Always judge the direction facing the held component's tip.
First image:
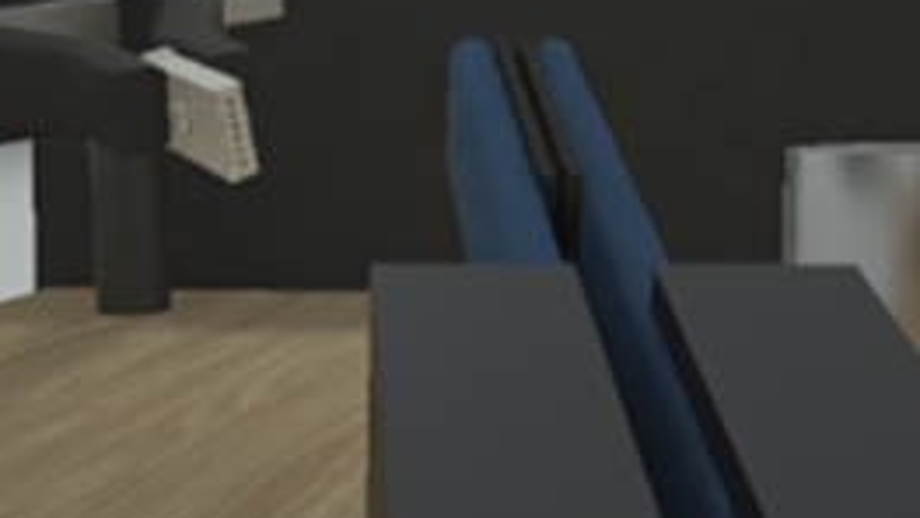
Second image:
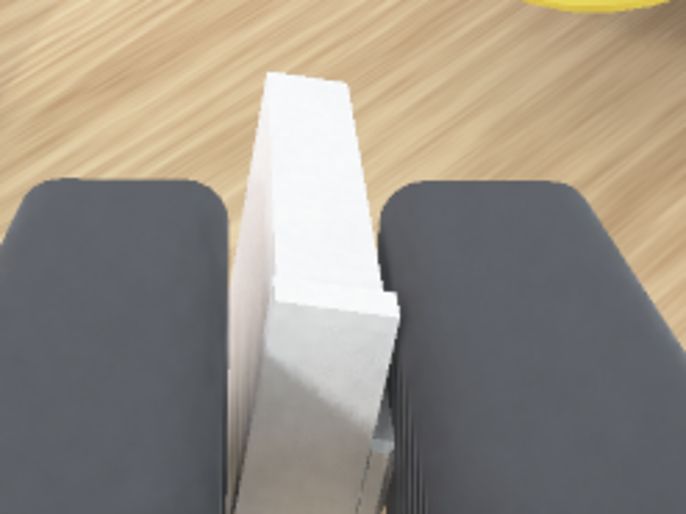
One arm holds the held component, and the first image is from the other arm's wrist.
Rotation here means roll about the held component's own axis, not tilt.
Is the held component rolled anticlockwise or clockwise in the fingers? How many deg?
9° anticlockwise
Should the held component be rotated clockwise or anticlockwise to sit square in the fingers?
Clockwise
